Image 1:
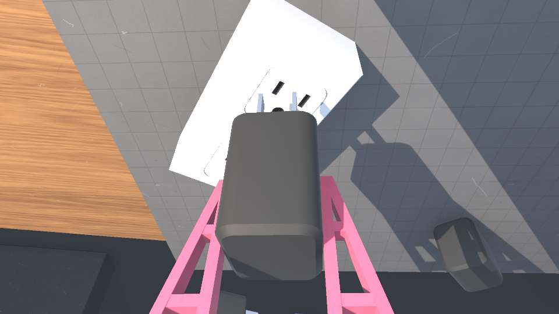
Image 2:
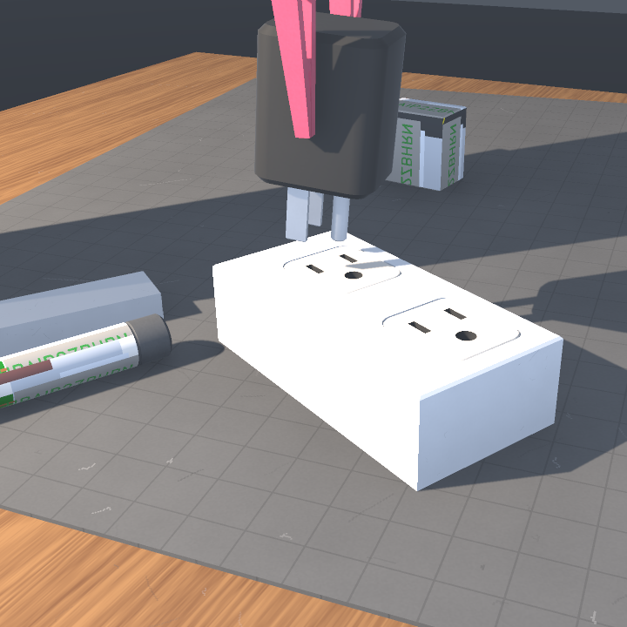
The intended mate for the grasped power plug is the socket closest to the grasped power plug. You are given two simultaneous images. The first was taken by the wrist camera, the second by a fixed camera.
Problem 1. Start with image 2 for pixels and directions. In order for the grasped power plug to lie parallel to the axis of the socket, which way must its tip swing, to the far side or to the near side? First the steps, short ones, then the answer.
Tip at [320, 235]
50 mm back along its center line: [330, 67]
If it were straight, that would be at [315, 65]
The difference has a component of 1.6 px to the near side
At about 0.78 px/mm, that's 1.6 / 0.78 = 2.1 mm
Its rear end leans asin(2.1 / 50) = 2° that way, so its tip points to the far side
Answer: near side

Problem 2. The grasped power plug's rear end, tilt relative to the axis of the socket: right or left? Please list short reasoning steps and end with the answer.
Tip at [320, 235]
50 mm back along its center line: [330, 67]
If it were straight, that would be at [315, 65]
The difference has a component of 15.0 px right
At about 3.67 px/mm, that's 15.0 / 3.67 = 4.1 mm
Its rear end leans asin(4.1 / 50) = 5° that way, so its tip points left
Answer: right

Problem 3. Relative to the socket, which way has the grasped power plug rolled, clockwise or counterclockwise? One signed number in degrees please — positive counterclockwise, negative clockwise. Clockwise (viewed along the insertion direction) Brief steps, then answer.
Across its tip, its midline runs from [294, 230] to [346, 240]
Matched to the socket, that would run from [304, 225] to [336, 245]
So it's rolled about 35° counterclockwise
Answer: +35

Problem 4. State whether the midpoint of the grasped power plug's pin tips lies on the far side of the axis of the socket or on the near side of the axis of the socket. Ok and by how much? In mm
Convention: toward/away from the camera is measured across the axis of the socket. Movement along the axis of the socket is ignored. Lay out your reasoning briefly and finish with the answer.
Image 2: tip at [320, 235], socket at [341, 268]
Image 1: tip at [279, 107], socket at [285, 103]
Let g be the gap along the axis, d the offset away from image 2's camera, and s the offset to the right in image 2
s ≈ -6.3 mm
In image 2 it looks 10.1 mm out along the axis: 0.91 g + 0.41 d + 0.01 s = 10.1
In image 1 it looks -2.1 mm across the axis (right is positive): 0.91 d + 0.42 s = -2.1
Solving: g = 10.9 mm, d = 0.6 mm
Answer: far side, 0.6 mm

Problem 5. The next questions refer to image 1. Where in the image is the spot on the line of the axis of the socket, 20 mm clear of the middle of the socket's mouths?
[284, 135]

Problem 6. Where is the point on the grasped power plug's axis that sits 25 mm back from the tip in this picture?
[277, 158]

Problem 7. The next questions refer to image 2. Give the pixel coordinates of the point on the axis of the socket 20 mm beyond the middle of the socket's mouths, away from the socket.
[340, 206]

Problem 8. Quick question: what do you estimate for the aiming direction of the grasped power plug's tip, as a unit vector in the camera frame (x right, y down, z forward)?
[-0.05, 0.87, 0.49]

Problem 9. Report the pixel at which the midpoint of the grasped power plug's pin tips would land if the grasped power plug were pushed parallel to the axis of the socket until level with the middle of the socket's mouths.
[320, 268]

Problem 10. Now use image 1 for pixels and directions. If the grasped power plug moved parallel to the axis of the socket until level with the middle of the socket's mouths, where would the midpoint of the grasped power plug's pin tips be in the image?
[280, 91]

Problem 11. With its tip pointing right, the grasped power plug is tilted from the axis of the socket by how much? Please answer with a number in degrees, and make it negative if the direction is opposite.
0

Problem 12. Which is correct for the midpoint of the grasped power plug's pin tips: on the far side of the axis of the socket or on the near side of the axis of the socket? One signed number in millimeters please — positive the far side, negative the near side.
-5.9

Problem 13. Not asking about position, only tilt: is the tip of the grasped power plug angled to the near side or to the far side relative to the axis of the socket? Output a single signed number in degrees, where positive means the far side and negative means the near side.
-5

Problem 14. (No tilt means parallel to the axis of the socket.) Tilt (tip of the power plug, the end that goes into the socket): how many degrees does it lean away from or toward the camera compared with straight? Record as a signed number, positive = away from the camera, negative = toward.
-5°
